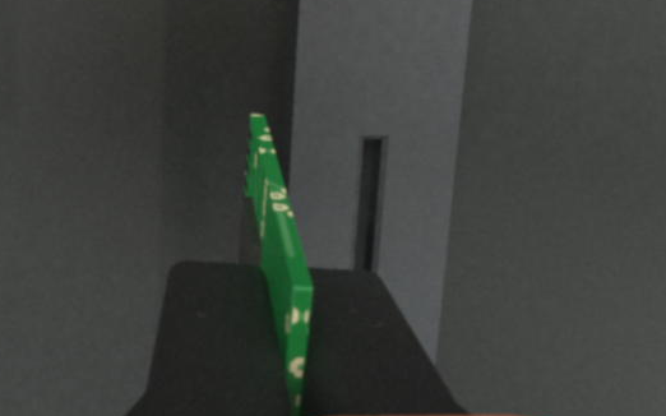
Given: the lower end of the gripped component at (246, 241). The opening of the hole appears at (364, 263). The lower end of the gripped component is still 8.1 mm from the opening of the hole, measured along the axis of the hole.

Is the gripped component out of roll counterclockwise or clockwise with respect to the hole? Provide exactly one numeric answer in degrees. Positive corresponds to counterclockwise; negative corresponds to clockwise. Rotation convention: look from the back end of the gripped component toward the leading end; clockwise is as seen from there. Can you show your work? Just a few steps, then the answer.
Across its leading end, its midline runs from (239, 241) to (253, 242)
Matched to the hole, that would run from (239, 241) to (253, 241)
So it's rolled about 2° clockwise
Answer: -2
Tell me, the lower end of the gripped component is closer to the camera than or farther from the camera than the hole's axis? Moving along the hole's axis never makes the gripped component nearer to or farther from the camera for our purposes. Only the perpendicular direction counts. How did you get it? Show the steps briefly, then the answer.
Leading end at (246, 241), hole at (364, 263)
Gap along the axis ≈ 8.1 mm
Pushed straight in, it lands at (242, 217)
Its miss has a component of 76.7 px closer to the camera
Scale that way ≈ 7.32 px/mm
Offset = 76.7 / 7.32 = 10.5 mm
Answer: Closer
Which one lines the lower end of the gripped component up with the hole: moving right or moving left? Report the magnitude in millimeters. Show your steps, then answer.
Leading end at (246, 241), hole at (364, 263)
Gap along the axis ≈ 8.1 mm
Pushed straight in, it lands at (242, 217)
Its miss has a component of 103.9 px left
Scale that way ≈ 8.0 px/mm
Offset = 103.9 / 8.0 = 13.0 mm
Answer: 13.0 mm right
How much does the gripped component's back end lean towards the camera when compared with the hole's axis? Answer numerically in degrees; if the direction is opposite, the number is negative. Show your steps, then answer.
If it were straight, the gripped component would be seen about 23° from end-on
It's seen about 23° from end-on
Its back end leans 23 - 23 = 0°
Answer: 0
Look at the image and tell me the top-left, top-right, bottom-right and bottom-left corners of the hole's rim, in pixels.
(364, 140), (383, 140), (363, 378), (346, 378)
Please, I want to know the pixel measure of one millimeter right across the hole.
8.0
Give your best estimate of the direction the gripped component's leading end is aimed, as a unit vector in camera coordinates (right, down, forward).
[0.06, -0.31, 0.95]
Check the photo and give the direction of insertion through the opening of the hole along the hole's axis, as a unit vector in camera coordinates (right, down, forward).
[0.06, -0.31, 0.95]
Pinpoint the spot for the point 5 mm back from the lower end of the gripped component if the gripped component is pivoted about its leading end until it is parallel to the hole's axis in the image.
(249, 258)
